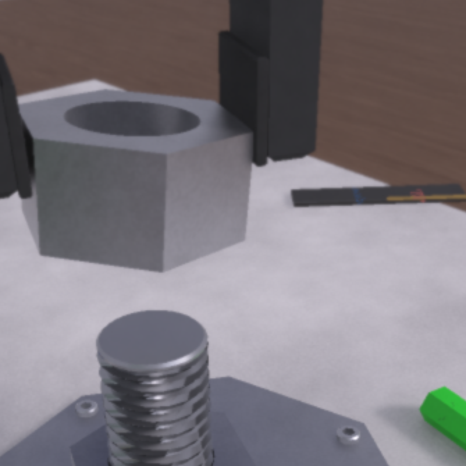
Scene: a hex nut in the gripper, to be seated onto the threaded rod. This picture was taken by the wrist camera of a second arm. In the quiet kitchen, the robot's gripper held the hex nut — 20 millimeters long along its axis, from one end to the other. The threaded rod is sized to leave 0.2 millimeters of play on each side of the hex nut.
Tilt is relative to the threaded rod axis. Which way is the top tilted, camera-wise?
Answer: Away from the camera.

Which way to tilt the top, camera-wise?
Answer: Toward the camera.

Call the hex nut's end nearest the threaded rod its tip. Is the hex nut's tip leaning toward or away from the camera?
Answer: It's leaning toward the camera.

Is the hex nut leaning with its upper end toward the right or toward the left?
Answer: Its upper end is leaning toward the right.

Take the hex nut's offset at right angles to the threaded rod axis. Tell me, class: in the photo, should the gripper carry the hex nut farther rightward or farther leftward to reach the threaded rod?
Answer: It should carry it farther rightward.

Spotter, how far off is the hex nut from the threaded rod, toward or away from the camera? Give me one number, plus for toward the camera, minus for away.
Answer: -2.7 mm
